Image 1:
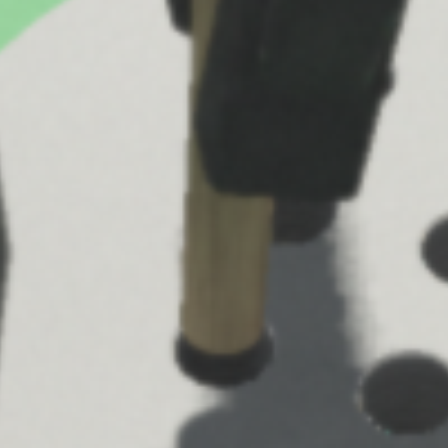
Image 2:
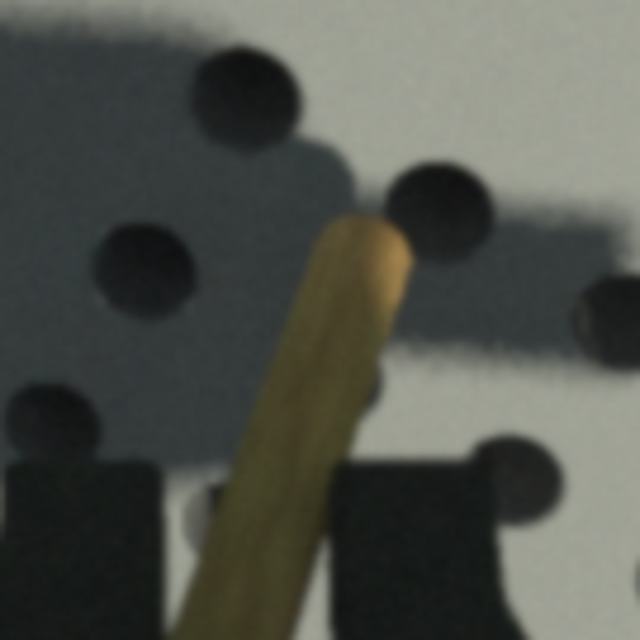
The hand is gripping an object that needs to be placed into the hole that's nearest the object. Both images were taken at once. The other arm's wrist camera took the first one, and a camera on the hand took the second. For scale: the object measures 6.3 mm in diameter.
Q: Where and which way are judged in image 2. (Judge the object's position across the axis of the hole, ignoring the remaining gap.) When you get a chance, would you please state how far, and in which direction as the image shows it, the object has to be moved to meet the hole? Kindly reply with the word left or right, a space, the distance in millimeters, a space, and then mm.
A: right 4 mm
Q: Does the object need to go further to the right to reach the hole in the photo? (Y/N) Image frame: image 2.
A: Y
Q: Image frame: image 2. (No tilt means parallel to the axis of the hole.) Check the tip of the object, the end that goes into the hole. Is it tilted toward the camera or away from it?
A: Toward the camera
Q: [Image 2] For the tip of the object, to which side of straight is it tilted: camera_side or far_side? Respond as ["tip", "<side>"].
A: ["tip", "camera_side"]
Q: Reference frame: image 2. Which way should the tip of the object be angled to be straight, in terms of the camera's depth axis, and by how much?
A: Away from the camera, 6°
